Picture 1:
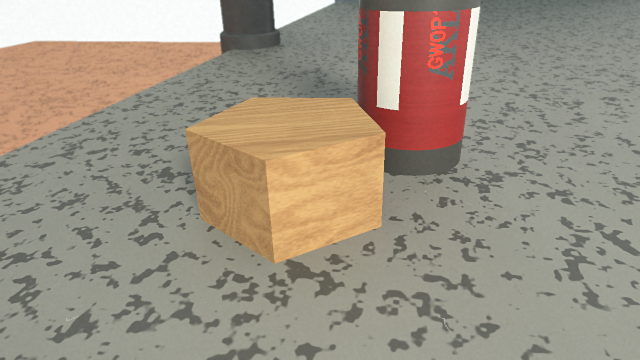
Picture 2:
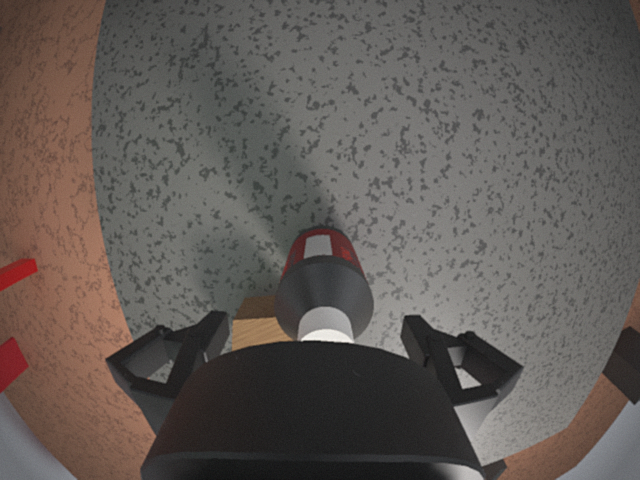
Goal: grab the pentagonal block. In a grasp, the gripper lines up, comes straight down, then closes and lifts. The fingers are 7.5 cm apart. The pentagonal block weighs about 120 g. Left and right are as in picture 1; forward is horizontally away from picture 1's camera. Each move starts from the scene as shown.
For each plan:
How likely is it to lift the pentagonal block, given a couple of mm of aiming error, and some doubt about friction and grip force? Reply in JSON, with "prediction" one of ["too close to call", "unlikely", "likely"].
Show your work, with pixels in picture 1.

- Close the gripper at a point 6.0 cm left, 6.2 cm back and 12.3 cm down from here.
Open fingertips: (236, 142) and (380, 154)
Their height above the table: 2.3 cm
Way in: clear.
The fingers overlap it by 2.1 cm from their tips.
Width at the pads: 6.4 cm
Once gripped, the pads press on it about 20° from head-on.
Weight: about 120 g
Center of mass: (291, 166), 2.0 cm horizontally from the middle of where it's gripped
The pads can hold that.
Answer: {"prediction": "likely"}

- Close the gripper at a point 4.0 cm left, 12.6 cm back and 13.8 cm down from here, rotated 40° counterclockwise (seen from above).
Open fingertips: (258, 277) and (433, 223)
Their height above the table: 0.7 cm
Way in: clear.
Between the pads: nothing. They close 0.9 cm to the side of it.
Answer: {"prediction": "unlikely"}

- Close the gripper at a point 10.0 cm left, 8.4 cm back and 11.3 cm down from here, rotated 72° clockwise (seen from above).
Open fingertips: (226, 121) and (195, 187)
Their height above the table: 3.2 cm
Way in: clear.
The fingers overlap it by 1.2 cm from their tips.
They meet a corner or a slope.
That's too steep for friction to hold.
Answer: {"prediction": "unlikely"}

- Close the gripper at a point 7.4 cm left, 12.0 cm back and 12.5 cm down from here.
Open fingertips: (176, 199) and (360, 221)
Their height above the table: 2.1 cm
Way in: clear.
The fingers overlap it by 2.3 cm from their tips.
They meet a corner or a slope.
That's too steep for friction to hold.
Answer: {"prediction": "unlikely"}

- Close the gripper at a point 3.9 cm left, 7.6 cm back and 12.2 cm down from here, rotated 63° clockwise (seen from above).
Open fingertips: (331, 128) and (375, 191)
Their height above the table: 2.4 cm
Way in: clear.
The fingers overlap it by 2.0 cm from their tips.
Width at the pads: 5.8 cm
Once gripped, the pads press on it about 20° from head-on.
Weight: about 120 g
Center of mass: (291, 166), 2.8 cm horizontally from the middle of where it's gripped
The pads can hold that.
Answer: {"prediction": "likely"}
